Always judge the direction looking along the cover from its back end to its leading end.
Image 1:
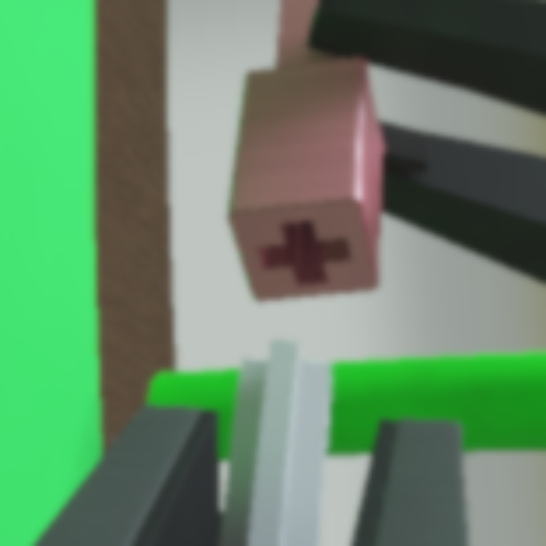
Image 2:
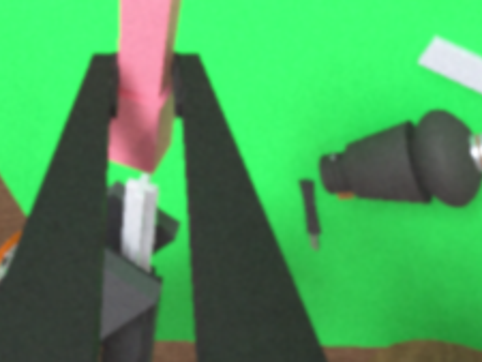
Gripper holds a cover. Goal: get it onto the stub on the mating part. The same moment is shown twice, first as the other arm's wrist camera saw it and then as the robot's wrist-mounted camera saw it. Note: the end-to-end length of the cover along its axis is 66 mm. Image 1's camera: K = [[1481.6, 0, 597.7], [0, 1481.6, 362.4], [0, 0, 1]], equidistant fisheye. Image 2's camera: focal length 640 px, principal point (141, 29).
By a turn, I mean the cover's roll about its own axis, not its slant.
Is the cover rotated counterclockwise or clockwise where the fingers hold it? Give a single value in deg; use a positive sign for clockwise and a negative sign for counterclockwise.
24.0
